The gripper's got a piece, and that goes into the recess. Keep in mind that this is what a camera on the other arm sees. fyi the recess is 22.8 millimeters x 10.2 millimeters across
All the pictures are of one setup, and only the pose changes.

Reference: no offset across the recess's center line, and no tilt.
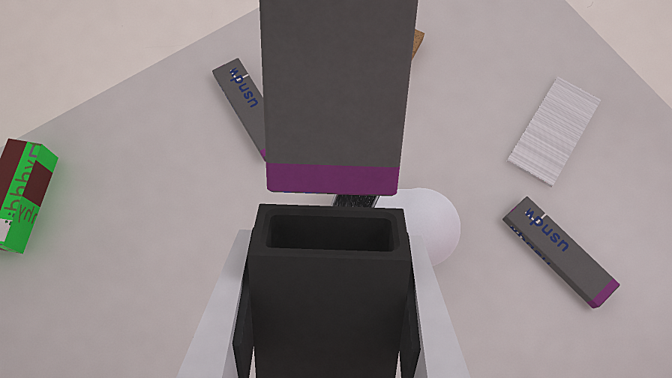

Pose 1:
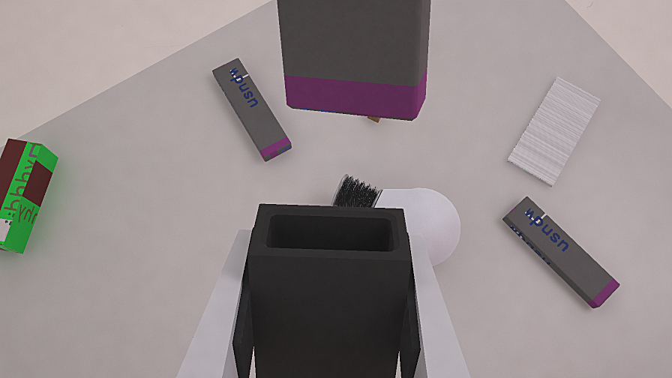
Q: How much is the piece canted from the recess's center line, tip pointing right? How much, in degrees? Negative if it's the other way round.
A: 4
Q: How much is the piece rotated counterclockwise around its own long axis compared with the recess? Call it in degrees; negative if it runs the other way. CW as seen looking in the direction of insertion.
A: -17
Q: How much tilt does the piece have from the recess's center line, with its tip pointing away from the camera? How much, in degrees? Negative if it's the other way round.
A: 0
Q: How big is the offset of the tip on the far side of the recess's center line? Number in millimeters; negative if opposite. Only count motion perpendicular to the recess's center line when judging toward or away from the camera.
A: 3.7
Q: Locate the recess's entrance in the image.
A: (330, 228)

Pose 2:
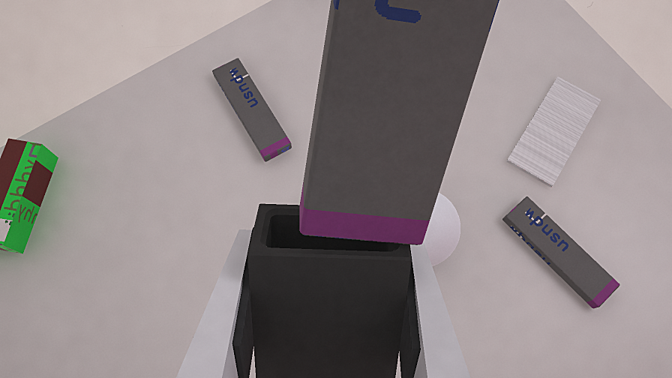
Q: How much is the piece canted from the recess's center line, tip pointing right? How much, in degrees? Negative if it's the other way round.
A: -7
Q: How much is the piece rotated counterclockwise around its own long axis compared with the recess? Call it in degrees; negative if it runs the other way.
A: 4
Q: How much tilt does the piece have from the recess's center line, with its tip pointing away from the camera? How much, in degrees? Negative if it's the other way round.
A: 0
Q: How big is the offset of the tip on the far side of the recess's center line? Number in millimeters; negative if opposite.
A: -1.2
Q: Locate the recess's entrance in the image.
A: (330, 228)

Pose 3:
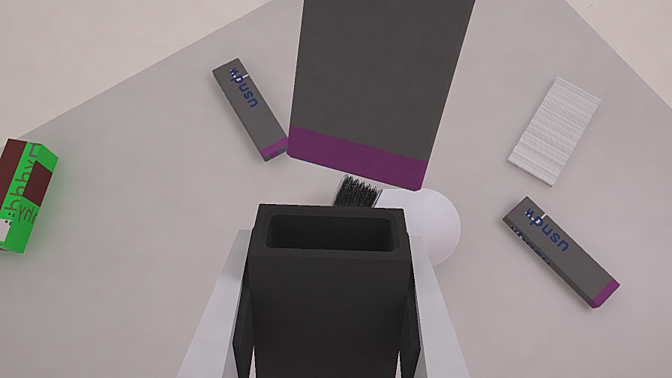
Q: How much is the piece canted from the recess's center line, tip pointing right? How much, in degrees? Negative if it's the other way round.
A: -7
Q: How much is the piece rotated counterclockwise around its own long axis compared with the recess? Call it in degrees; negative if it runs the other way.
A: -14
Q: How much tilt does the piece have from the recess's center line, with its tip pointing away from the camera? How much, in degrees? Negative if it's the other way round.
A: 2
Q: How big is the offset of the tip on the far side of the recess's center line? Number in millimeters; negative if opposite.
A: -3.7
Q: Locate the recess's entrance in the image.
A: (330, 228)

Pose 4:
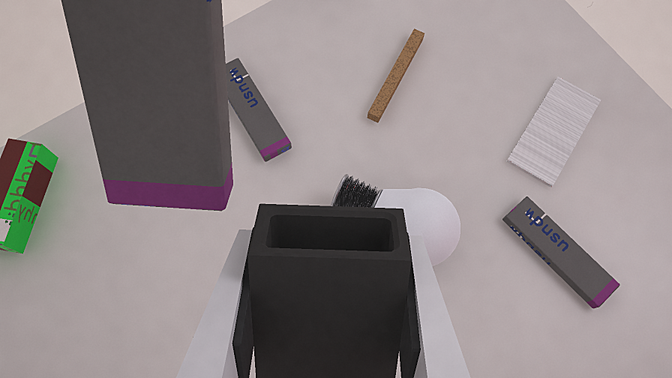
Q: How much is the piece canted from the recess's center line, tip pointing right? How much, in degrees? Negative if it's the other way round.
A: -1
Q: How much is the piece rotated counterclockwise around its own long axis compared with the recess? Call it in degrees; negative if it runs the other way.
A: -1
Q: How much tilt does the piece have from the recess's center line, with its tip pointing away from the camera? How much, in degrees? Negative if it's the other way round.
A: 3
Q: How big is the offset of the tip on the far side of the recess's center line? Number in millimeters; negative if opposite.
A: 11.5
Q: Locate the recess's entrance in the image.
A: (330, 228)

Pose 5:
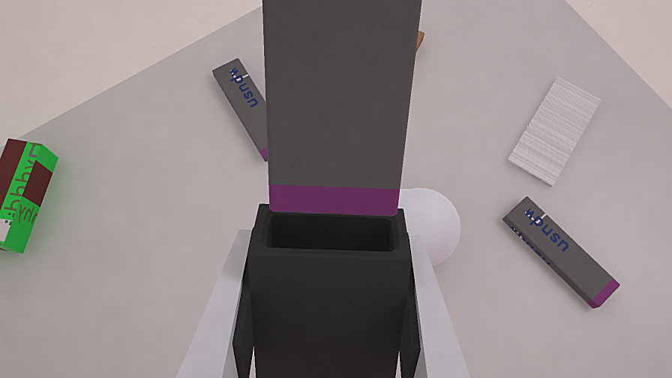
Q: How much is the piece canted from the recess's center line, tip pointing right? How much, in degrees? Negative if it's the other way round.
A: 0
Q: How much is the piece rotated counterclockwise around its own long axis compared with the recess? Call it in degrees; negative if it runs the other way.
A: 0
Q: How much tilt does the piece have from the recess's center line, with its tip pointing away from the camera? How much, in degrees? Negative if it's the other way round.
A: 0
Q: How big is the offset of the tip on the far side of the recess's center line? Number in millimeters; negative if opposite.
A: -0.4
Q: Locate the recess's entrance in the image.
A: (330, 228)
